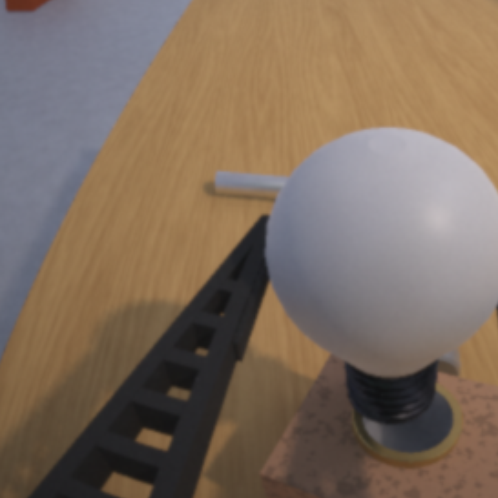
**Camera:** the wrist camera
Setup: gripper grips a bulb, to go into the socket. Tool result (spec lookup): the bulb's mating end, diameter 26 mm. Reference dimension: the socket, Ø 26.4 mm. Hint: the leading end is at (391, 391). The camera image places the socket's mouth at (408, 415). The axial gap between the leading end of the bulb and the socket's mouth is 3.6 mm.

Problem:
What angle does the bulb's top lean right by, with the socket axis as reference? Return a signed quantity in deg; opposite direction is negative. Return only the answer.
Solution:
-5
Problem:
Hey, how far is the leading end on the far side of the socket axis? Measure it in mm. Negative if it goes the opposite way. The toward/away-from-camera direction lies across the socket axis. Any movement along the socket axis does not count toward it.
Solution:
5.5
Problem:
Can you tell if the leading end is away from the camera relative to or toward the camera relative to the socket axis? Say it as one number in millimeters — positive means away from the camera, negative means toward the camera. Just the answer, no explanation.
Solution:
5.5
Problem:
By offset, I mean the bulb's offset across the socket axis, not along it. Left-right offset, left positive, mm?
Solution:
5.9 mm
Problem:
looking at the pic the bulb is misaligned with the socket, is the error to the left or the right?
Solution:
to the left
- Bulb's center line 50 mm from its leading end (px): (389, 274)
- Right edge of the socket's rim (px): (453, 421)
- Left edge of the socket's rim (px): (363, 408)
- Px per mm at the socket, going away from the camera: 2.7
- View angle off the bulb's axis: 34 deg
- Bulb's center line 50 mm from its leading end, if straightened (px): (407, 275)
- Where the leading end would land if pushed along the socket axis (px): (390, 398)
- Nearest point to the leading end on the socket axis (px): (409, 409)
